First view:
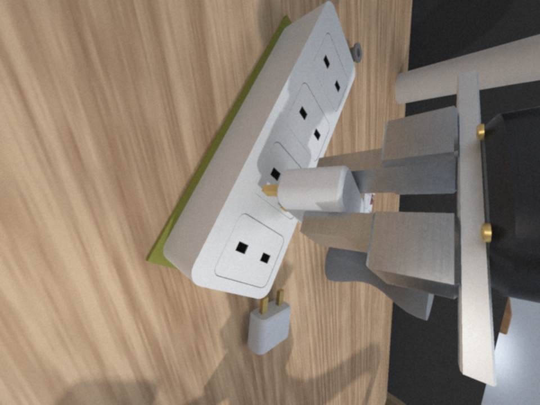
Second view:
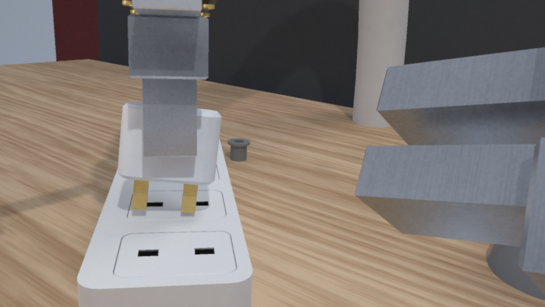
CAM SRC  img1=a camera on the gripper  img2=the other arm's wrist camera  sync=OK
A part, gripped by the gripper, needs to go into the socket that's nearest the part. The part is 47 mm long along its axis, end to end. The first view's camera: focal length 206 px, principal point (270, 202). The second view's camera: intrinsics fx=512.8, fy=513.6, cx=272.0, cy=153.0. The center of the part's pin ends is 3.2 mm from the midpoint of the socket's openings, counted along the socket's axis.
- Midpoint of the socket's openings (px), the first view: (285, 183)
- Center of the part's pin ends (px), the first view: (274, 199)
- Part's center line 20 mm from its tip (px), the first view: (303, 200)
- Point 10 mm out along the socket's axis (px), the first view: (296, 183)
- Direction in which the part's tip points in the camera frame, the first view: [-0.80, -0.04, 0.59]
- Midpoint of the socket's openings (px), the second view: (177, 204)
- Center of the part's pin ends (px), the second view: (163, 210)
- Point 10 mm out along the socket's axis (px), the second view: (177, 184)
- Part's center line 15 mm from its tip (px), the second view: (166, 178)
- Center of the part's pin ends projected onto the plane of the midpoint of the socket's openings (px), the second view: (163, 216)
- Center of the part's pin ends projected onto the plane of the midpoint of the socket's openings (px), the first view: (270, 198)

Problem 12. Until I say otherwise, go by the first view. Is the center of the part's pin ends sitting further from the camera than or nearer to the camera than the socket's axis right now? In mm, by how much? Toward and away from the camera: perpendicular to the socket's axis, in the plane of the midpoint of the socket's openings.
11.9 mm nearer

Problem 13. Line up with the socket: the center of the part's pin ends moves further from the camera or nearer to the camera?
Further

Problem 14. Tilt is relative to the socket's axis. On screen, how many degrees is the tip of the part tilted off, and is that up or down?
4°, down

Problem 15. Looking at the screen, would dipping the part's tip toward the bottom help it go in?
No

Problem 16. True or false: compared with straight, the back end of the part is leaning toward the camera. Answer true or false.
false
